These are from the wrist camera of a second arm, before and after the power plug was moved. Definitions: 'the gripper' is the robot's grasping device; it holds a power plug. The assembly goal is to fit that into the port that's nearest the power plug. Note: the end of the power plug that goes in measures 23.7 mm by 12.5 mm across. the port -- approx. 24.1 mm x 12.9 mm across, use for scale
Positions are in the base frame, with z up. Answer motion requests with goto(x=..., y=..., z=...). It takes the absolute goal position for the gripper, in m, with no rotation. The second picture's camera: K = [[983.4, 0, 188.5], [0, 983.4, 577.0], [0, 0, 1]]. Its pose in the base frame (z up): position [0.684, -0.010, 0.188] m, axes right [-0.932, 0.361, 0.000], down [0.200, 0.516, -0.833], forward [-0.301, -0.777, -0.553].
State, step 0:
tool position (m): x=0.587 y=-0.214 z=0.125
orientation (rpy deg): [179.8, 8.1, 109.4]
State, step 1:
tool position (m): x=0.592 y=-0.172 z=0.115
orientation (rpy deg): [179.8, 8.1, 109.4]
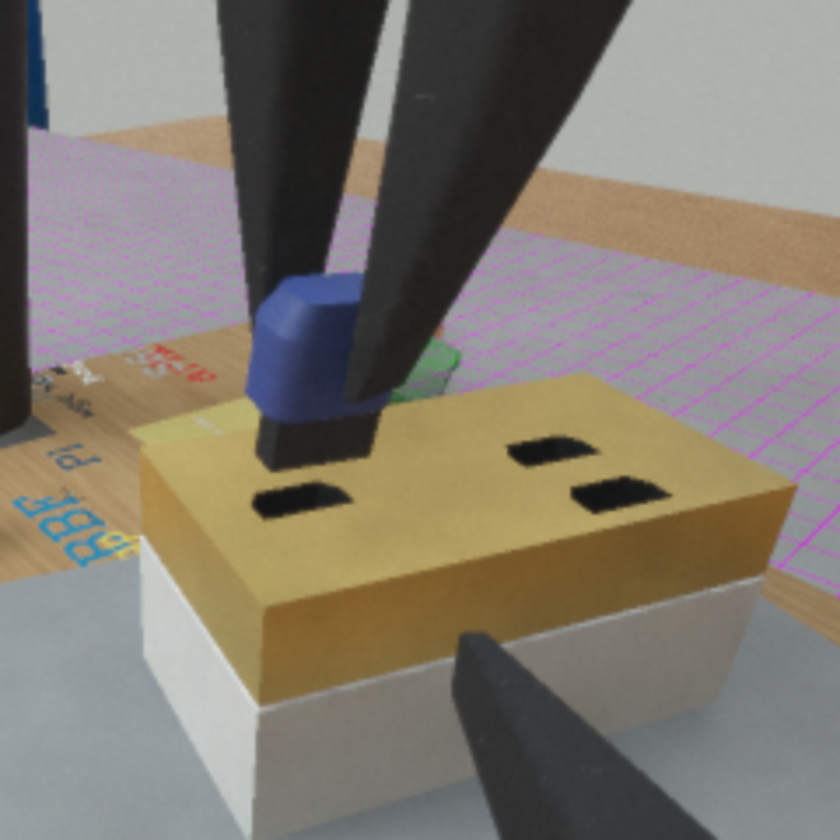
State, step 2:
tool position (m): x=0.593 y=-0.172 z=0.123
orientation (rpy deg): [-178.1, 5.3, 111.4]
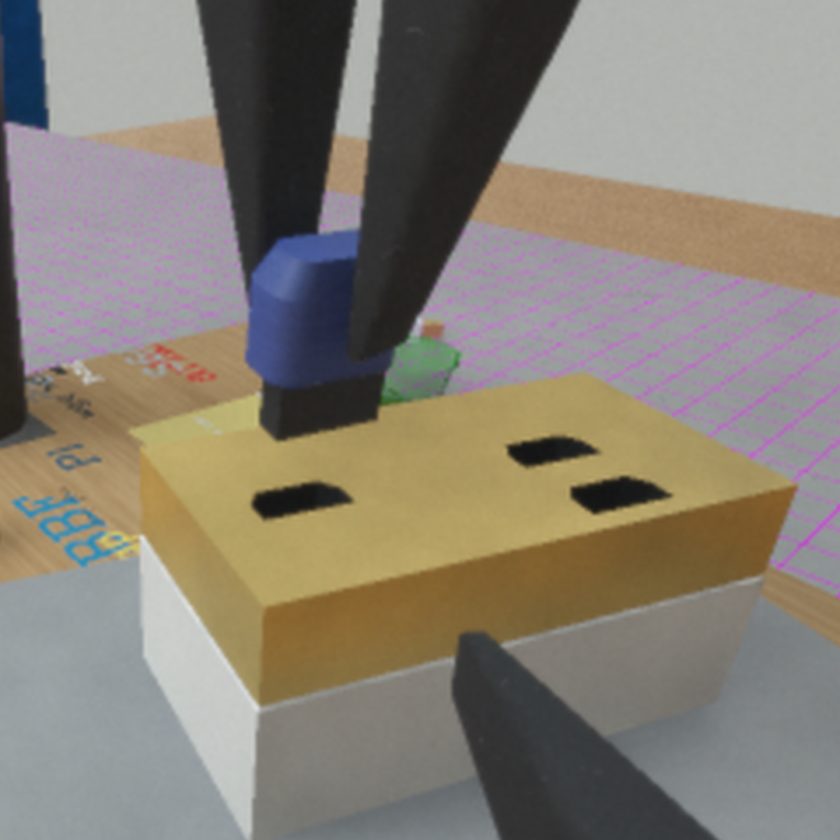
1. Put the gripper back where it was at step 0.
goto(x=0.587, y=-0.214, z=0.125)

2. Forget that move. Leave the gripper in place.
goto(x=0.593, y=-0.172, z=0.123)
